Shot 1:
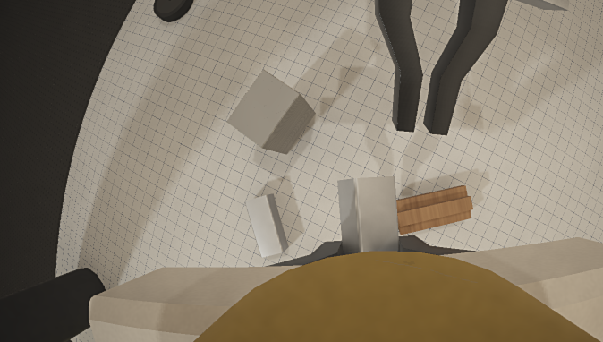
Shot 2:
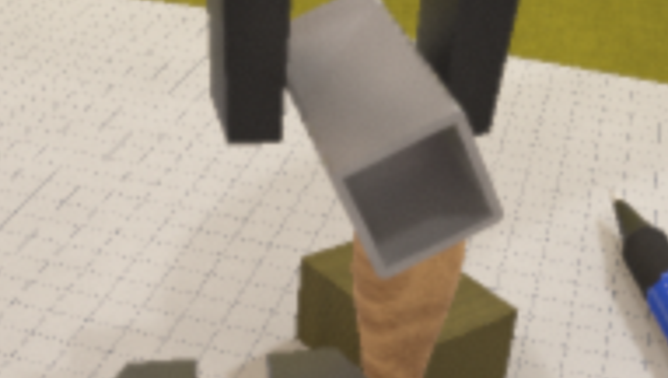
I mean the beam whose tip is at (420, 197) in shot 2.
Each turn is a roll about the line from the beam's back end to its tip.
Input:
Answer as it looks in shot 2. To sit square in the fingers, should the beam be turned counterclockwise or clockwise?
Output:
clockwise
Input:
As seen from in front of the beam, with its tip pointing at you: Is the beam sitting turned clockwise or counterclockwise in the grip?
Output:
counterclockwise
